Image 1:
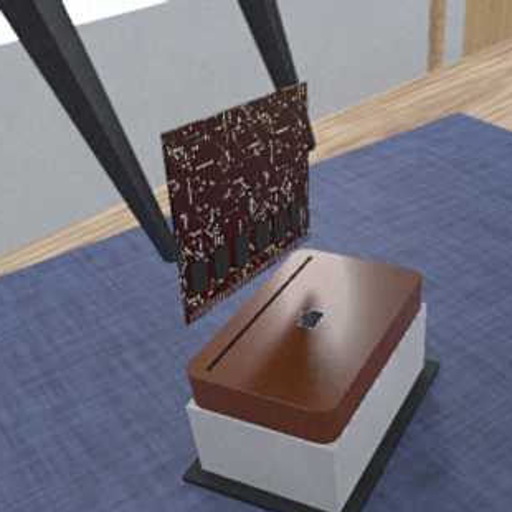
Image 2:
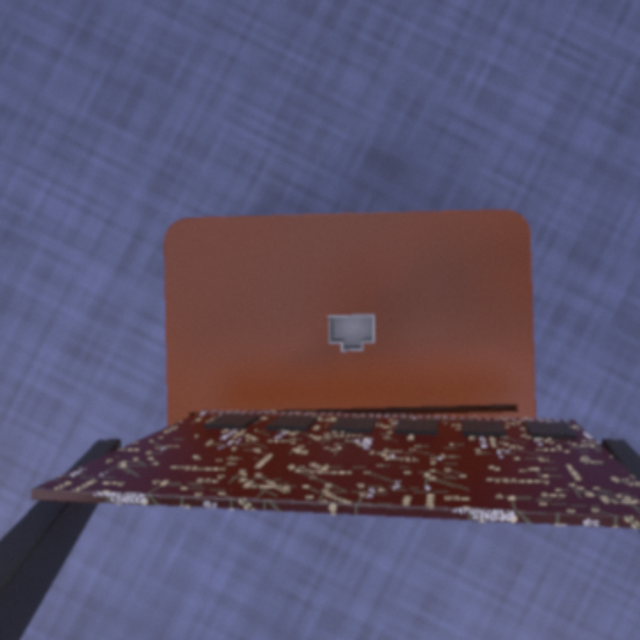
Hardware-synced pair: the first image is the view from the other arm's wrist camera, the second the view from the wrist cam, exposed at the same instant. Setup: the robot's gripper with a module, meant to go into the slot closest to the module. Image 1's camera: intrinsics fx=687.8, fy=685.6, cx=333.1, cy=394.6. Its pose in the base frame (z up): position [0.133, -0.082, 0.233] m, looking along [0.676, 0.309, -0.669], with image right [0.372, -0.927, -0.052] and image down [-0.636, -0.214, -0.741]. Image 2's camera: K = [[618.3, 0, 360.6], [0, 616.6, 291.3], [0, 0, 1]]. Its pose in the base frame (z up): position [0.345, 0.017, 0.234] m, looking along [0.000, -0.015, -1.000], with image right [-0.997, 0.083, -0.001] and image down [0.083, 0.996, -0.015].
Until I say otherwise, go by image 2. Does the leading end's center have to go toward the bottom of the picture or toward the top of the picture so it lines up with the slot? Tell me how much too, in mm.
2.4 mm down

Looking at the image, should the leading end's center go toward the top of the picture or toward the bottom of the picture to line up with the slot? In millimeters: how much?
2.4 mm down

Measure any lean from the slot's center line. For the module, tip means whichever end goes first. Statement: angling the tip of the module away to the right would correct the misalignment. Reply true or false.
false

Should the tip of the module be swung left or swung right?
It should be swung left.

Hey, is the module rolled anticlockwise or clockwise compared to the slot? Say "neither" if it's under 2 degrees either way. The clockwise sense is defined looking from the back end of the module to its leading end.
neither

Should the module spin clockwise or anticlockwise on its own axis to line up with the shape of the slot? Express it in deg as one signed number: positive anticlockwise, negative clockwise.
+1
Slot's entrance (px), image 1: [264, 307]
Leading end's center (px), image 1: [255, 277]
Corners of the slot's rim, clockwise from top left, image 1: [307, 257], [312, 258], [212, 368], [207, 367]
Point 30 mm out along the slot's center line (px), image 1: [256, 247]
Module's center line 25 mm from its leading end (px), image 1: [251, 218]
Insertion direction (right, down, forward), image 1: [0.05, 0.74, 0.67]
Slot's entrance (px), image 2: [353, 412]
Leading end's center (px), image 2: [381, 417]
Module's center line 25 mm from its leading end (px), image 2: [368, 440]
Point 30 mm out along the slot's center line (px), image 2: [351, 435]
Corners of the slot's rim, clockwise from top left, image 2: [195, 412], [512, 404], [512, 412], [195, 420]
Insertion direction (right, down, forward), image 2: [0.00, 0.02, 1.00]
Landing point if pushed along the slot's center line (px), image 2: [378, 403]
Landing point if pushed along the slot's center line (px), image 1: [261, 317]

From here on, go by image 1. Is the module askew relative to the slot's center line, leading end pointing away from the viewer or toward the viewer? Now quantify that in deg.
6 degrees toward

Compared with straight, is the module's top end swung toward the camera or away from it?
The top end is swung away from the camera.

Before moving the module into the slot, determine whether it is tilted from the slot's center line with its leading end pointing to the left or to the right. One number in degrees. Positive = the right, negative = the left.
-4

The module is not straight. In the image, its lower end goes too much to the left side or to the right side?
left
